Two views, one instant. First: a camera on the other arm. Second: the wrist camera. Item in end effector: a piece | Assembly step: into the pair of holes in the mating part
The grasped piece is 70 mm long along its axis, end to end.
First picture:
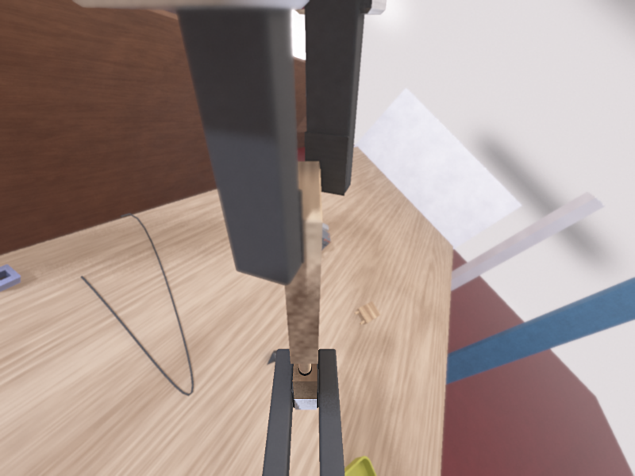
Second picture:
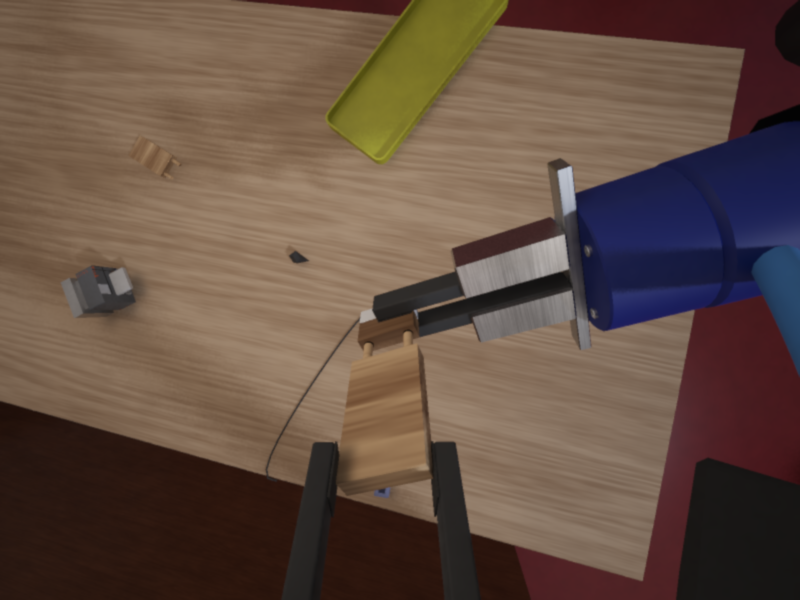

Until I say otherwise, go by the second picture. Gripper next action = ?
It's lined up and straight, so push it straight in.
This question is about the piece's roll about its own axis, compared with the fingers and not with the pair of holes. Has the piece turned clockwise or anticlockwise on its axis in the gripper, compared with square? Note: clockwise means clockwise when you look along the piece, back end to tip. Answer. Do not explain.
Anticlockwise
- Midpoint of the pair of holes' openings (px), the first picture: x=305, y=343
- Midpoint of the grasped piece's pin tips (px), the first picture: x=305, y=343
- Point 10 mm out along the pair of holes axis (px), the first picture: x=305, y=328
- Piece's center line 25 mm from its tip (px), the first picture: x=305, y=301
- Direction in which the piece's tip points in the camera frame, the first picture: [-0.01, 0.80, 0.59]
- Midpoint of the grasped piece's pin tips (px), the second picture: x=388, y=339
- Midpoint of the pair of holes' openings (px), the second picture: x=388, y=339
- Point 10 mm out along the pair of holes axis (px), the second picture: x=388, y=353
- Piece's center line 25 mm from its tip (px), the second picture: x=387, y=378
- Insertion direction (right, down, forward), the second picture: [0.00, -0.56, 0.83]
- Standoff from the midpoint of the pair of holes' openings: 0.2 mm
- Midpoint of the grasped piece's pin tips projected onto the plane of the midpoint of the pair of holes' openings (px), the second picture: x=388, y=339
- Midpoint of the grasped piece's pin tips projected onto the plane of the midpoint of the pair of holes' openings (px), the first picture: x=305, y=343
